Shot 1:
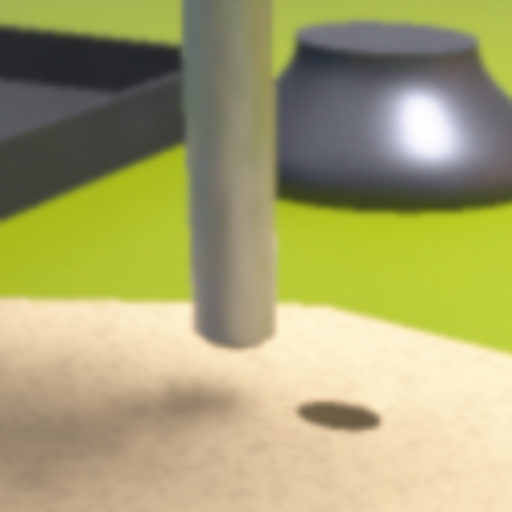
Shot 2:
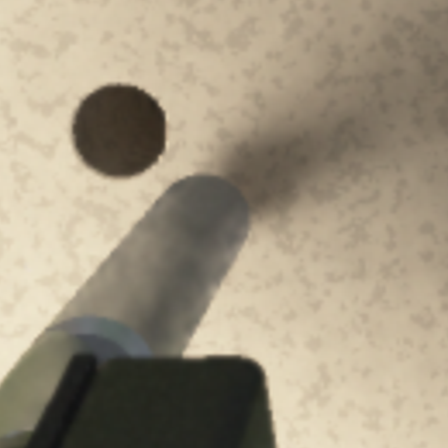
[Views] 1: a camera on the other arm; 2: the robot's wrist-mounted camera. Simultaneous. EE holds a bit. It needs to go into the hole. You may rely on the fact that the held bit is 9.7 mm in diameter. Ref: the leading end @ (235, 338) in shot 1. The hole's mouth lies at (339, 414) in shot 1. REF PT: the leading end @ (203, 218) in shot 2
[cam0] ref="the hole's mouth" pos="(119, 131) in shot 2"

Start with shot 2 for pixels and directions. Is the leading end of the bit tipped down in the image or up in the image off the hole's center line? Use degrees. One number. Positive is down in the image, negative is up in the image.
0
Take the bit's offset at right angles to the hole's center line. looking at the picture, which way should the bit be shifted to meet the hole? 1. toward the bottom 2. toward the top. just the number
2
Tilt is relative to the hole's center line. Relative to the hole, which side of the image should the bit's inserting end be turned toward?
Right
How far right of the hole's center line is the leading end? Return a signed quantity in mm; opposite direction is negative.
11.0
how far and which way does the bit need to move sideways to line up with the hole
11.0 mm left
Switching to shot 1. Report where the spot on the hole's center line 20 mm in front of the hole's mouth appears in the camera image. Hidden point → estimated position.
(357, 257)
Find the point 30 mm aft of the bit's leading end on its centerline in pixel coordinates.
(228, 86)
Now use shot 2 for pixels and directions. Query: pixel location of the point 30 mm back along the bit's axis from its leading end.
(131, 322)
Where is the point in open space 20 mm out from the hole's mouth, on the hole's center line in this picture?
(39, 177)
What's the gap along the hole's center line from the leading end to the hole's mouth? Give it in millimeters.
6.9 mm
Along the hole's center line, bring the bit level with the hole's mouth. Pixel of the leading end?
(223, 200)
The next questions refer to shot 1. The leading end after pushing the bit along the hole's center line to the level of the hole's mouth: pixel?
(230, 391)
